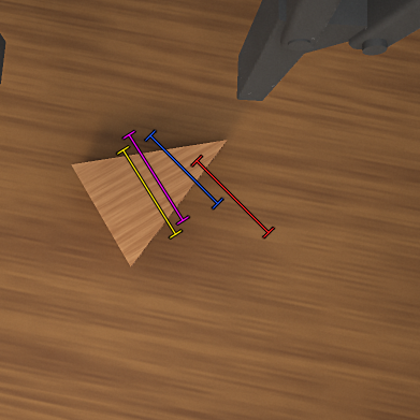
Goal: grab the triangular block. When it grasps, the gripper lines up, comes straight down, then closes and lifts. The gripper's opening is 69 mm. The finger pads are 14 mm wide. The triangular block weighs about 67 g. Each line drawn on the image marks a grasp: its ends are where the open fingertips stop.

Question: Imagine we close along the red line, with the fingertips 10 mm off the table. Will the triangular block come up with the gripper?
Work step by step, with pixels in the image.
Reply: Open fingertips: [196, 160] and [268, 232]
Way in: a finger hits the triangular block at [184, 154].
Answer: No
